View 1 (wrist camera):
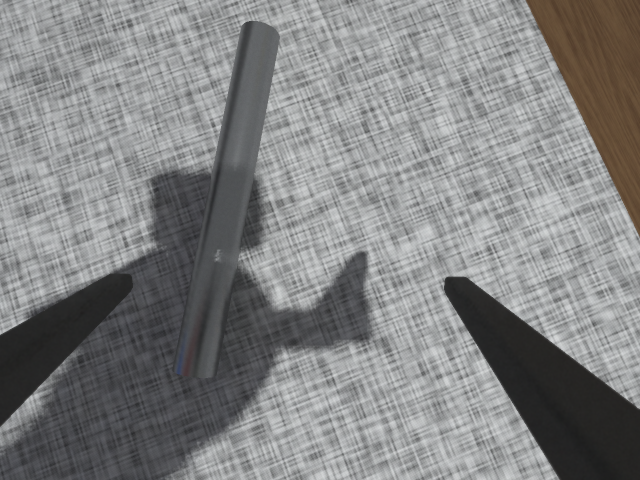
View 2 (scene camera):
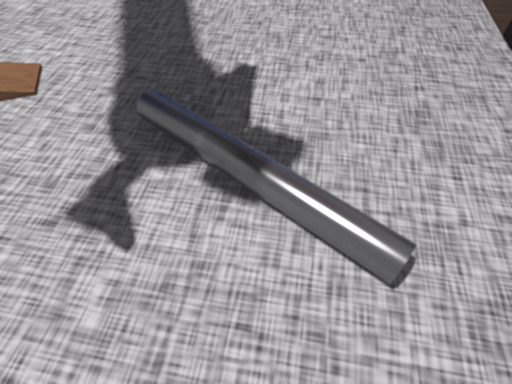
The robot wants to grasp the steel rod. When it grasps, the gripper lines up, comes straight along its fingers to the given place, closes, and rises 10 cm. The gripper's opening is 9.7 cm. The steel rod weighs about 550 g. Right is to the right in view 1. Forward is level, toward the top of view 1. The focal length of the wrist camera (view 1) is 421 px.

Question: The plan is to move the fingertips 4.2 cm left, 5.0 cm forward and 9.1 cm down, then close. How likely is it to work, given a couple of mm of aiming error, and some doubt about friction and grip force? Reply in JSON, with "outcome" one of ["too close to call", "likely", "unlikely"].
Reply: {"outcome": "likely"}

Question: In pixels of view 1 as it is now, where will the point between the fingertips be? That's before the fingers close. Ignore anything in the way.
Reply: [224, 195]

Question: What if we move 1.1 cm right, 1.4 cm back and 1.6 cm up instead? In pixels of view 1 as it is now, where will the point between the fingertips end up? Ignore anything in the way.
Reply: [322, 332]

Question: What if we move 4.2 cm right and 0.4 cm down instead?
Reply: [421, 283]

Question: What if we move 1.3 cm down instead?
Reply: [291, 283]

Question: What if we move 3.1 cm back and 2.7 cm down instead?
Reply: [293, 370]

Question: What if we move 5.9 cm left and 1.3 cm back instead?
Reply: [96, 326]

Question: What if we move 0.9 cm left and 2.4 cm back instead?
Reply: [259, 363]
